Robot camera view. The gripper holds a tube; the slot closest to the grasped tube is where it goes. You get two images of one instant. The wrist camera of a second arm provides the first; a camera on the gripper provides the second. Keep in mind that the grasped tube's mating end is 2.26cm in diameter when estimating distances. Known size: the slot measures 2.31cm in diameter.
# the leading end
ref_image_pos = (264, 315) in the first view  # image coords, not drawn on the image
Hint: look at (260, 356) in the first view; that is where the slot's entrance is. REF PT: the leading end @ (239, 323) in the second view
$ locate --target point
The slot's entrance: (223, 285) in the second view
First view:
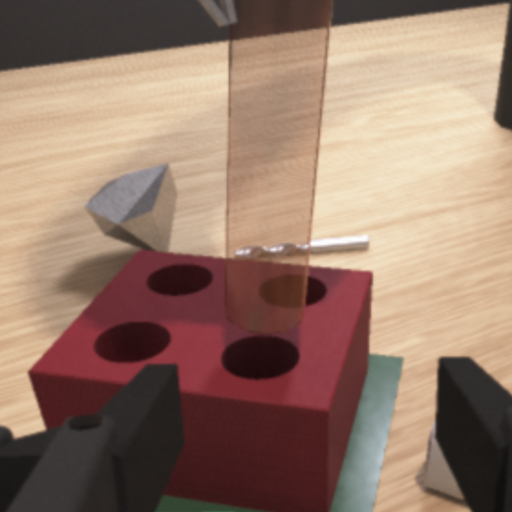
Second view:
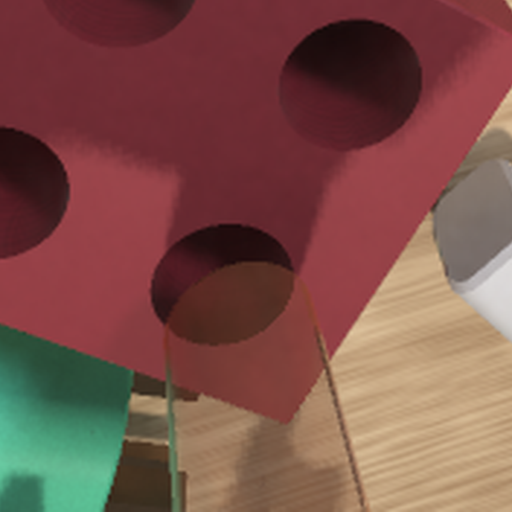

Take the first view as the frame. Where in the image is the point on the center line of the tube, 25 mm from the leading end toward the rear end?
(268, 232)
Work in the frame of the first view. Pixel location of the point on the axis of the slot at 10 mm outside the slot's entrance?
(258, 327)
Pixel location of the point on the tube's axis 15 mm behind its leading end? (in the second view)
(253, 405)
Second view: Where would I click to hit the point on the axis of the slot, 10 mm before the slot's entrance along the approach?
(223, 333)
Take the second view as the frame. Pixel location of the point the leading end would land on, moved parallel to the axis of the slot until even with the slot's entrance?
(238, 268)
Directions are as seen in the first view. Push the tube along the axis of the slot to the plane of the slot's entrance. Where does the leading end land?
(266, 349)
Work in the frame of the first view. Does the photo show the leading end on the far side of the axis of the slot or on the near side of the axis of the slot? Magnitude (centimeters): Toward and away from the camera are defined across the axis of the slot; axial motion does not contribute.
0.34 cm to the far side
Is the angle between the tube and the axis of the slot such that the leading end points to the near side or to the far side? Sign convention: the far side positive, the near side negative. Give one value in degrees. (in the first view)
-2
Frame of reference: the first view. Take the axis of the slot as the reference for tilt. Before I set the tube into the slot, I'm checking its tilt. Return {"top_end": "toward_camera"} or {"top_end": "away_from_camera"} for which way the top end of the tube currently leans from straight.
{"top_end": "away_from_camera"}
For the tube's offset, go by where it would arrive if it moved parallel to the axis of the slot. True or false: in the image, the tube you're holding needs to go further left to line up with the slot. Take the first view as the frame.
True
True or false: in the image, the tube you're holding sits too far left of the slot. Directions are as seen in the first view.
False
